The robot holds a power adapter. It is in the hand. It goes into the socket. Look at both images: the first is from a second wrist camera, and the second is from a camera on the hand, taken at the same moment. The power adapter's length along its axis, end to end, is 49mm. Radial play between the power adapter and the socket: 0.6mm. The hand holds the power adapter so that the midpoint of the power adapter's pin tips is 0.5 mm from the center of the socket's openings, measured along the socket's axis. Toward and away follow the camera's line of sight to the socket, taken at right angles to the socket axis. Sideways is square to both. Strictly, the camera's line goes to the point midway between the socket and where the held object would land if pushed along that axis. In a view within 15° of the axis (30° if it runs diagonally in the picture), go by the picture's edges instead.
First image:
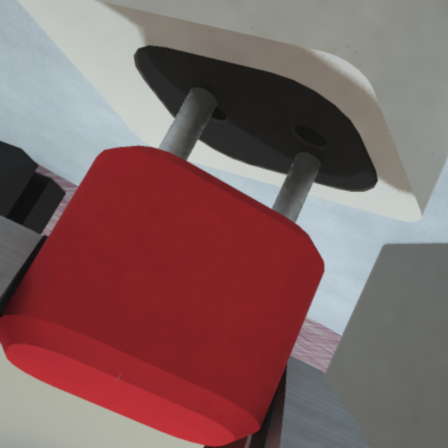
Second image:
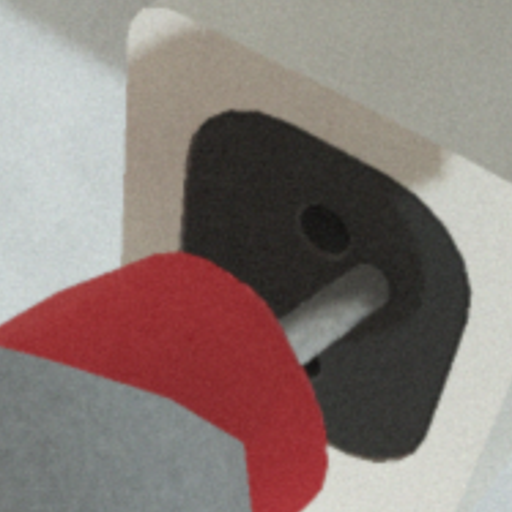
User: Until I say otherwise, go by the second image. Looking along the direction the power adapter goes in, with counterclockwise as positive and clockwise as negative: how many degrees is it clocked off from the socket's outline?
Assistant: -40.7°

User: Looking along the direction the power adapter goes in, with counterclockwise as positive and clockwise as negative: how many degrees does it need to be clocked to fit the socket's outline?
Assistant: 40.7°

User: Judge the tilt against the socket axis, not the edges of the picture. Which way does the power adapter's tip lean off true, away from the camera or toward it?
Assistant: Away

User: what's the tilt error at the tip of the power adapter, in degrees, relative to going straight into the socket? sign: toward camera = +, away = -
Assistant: -3.6°

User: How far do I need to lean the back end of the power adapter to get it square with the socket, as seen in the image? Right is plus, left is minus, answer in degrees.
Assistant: 8.3°

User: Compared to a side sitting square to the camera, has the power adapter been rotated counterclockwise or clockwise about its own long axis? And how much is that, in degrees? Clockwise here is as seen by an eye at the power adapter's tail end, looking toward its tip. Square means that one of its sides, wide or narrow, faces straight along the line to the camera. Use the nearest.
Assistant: clockwise, 12.6 degrees
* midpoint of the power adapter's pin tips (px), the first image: (258, 127)
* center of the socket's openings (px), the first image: (259, 124)
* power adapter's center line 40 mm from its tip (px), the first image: (151, 343)
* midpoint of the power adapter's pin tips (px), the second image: (307, 301)
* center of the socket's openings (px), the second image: (309, 299)
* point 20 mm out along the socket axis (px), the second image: (185, 425)
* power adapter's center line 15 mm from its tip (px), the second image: (204, 373)
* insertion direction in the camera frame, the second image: [0.67, -0.56, 0.49]
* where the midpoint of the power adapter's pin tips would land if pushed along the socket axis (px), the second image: (310, 298)
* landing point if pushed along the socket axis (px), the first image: (260, 125)

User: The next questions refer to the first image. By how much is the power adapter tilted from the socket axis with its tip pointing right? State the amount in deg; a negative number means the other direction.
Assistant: -1.4

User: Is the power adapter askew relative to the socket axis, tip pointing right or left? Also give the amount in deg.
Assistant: left, 1.4 degrees
